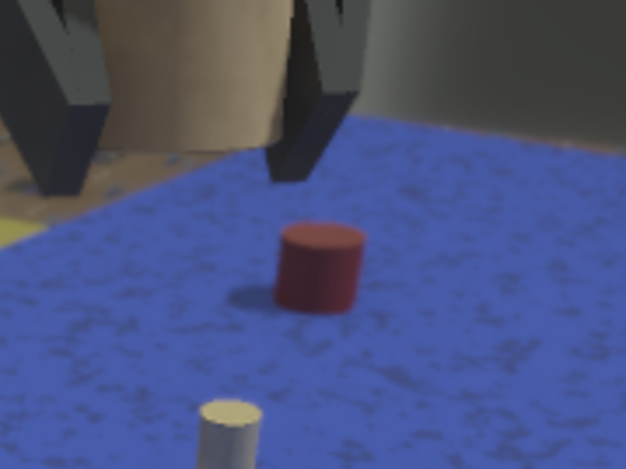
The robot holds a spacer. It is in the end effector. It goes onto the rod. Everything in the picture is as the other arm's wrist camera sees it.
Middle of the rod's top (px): (230, 412)
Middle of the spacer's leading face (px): (176, 141)
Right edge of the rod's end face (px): (261, 414)
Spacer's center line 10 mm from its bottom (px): (182, 19)
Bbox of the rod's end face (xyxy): [200, 400, 261, 425]
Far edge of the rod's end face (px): (231, 400)
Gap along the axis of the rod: 27 mm
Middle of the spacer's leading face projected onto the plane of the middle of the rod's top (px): (157, 411)
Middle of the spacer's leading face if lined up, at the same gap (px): (261, 141)
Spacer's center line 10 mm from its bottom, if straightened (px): (185, 21)

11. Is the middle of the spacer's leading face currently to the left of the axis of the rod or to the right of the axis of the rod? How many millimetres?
8 mm left

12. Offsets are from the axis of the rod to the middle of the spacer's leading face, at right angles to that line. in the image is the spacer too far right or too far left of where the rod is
too far left

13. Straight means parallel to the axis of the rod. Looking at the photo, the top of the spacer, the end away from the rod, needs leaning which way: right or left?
right

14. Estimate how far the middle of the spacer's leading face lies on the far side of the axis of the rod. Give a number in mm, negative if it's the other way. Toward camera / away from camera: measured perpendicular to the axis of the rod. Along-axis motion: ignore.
-1

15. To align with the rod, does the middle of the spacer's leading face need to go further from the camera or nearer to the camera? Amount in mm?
1 mm further

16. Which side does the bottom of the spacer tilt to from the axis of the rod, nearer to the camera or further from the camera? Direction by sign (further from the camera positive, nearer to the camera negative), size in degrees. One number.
-6

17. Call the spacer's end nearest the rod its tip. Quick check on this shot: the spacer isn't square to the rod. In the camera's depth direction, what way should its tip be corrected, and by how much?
Away from the camera, 6°
